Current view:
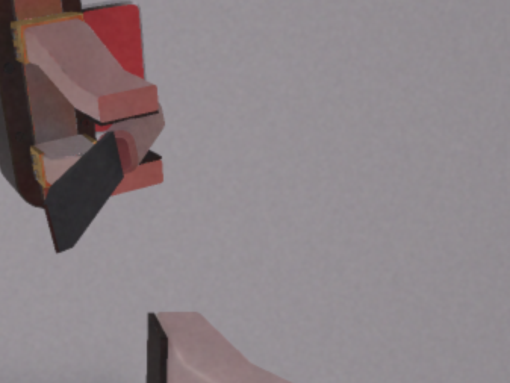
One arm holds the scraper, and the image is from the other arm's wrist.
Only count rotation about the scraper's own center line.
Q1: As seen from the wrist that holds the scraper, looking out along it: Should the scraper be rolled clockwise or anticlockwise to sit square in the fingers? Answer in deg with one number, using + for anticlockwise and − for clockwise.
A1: 8
